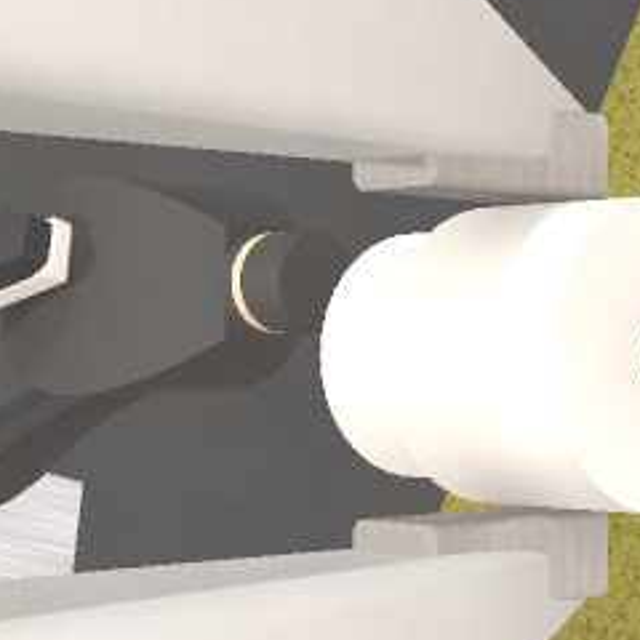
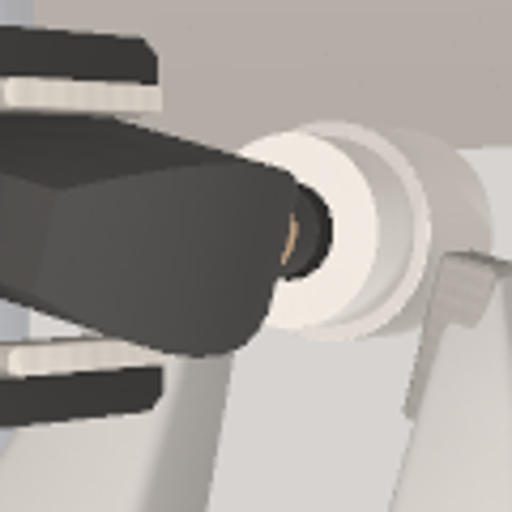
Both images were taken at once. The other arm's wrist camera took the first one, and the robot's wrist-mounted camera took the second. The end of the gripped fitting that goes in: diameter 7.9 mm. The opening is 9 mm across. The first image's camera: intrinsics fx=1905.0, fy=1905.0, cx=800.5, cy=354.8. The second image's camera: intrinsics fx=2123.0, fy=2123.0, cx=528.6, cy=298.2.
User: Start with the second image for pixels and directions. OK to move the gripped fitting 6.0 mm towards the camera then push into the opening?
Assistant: No. That move goes the wrong way. Shift the gripped fitting 6.0 mm away from the camera. Then push it straight in.
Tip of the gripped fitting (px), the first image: [319, 281]
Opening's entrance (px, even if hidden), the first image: [419, 355]
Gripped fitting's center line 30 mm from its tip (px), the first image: [102, 289]
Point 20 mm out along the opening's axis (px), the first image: [250, 355]
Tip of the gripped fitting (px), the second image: [278, 229]
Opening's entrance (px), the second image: [288, 230]
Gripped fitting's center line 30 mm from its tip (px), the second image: [80, 226]
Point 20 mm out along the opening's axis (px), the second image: [175, 229]
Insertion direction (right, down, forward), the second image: [0.35, -0.03, 0.94]
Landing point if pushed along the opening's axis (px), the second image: [348, 230]
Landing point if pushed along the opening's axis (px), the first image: [436, 276]
